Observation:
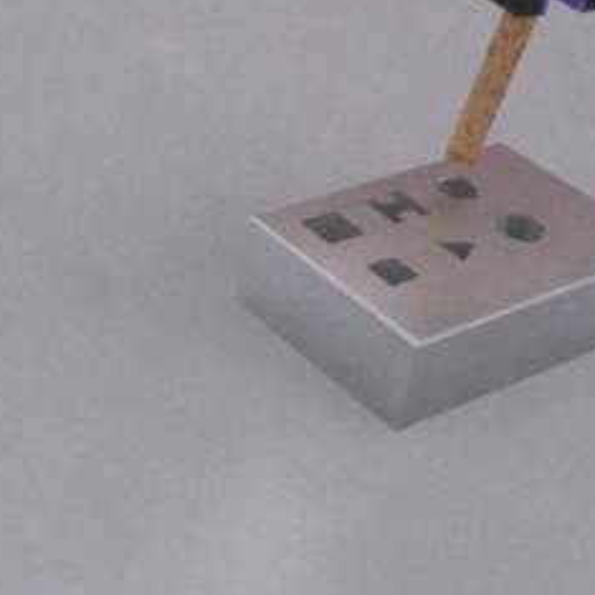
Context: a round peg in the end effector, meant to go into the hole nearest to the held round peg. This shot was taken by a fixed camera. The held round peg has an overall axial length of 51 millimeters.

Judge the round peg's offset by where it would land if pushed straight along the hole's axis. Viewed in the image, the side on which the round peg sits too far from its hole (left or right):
Left

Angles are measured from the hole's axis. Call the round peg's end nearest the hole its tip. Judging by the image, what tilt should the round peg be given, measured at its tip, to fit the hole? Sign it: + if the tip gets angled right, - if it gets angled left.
8°

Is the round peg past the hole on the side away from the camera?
Yes
